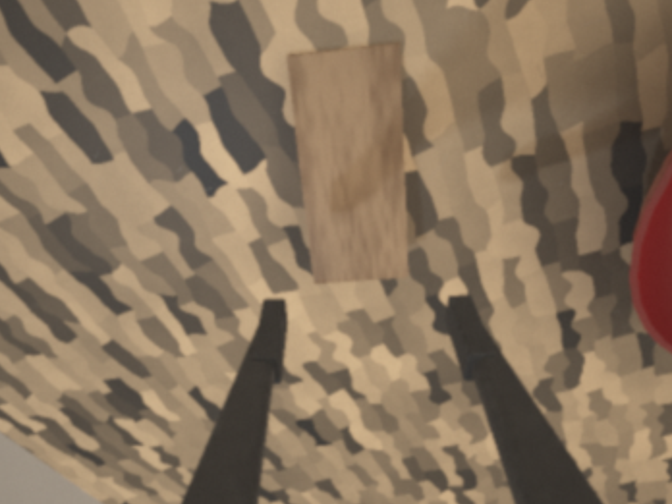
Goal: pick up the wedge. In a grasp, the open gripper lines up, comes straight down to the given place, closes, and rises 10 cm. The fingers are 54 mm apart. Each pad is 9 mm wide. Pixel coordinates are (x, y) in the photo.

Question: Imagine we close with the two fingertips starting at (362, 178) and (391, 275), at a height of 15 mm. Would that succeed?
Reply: No.
